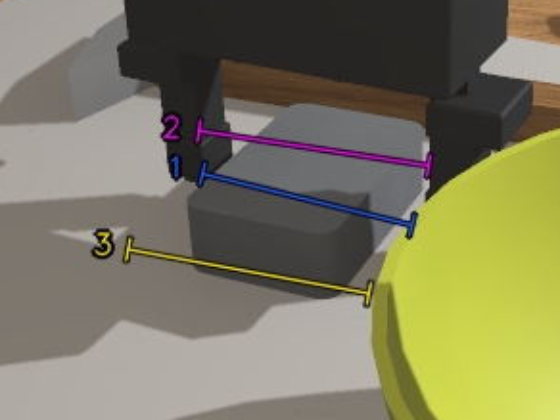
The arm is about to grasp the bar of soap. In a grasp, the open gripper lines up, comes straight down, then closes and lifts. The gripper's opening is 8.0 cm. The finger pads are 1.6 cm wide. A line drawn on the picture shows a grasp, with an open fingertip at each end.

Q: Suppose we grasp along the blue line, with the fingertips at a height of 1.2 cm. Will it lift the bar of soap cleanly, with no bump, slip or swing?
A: Yes.
